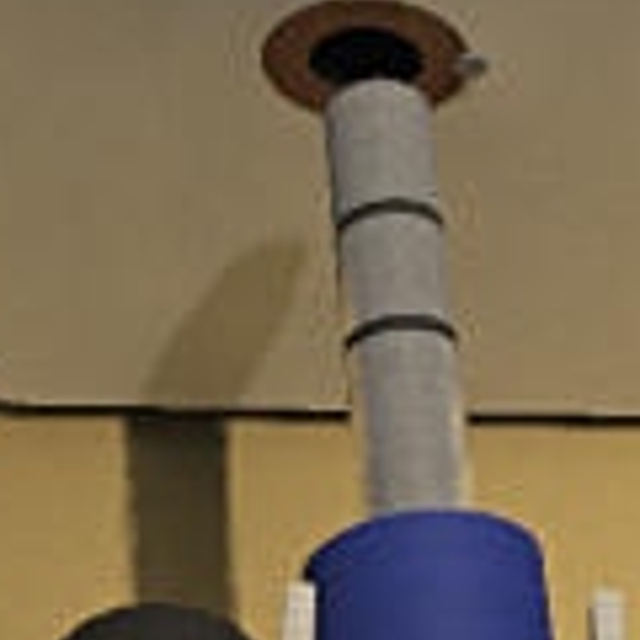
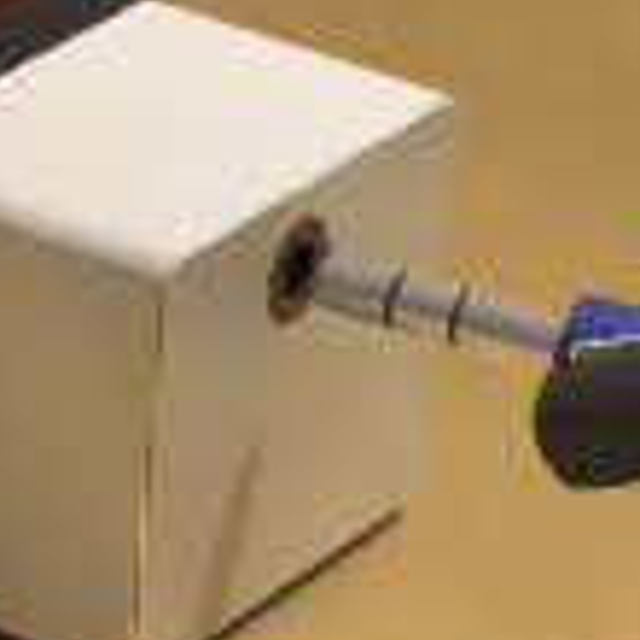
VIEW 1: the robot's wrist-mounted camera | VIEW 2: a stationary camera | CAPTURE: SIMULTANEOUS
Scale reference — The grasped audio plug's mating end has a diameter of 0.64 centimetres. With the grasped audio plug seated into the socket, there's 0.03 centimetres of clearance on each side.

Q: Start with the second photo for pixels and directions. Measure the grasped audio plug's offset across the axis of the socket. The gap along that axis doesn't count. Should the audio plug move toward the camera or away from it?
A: toward

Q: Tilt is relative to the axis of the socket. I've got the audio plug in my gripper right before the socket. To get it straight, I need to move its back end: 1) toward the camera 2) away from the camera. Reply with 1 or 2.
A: 1

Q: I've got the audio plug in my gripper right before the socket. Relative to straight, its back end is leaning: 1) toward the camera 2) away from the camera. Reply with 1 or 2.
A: 2

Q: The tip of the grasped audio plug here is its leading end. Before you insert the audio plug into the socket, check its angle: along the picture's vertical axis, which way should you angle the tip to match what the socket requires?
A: Up

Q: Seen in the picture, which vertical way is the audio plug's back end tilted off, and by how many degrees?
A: Up, 2.7°
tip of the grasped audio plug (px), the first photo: x=375, y=100
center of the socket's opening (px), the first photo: x=366, y=60
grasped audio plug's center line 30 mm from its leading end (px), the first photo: x=422, y=569
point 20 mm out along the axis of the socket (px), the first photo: x=354, y=354
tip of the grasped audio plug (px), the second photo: x=321, y=277
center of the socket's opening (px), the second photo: x=297, y=270
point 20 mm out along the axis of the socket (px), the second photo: x=455, y=324
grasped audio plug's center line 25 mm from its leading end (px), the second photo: x=531, y=338
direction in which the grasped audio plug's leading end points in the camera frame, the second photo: [-0.87, -0.24, 0.43]
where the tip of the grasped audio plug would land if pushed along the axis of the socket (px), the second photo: x=300, y=270
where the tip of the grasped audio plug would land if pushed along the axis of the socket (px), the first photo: x=376, y=63
